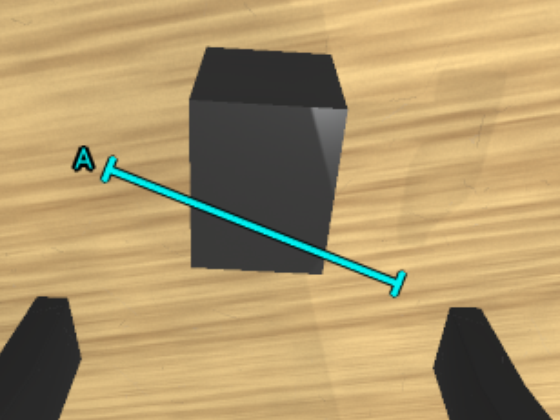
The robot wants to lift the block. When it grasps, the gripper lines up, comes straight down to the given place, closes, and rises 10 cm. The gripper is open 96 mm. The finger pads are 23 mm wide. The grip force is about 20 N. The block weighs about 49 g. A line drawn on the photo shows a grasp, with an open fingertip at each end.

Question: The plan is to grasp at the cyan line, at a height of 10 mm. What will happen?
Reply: It slips out as the fingers close.
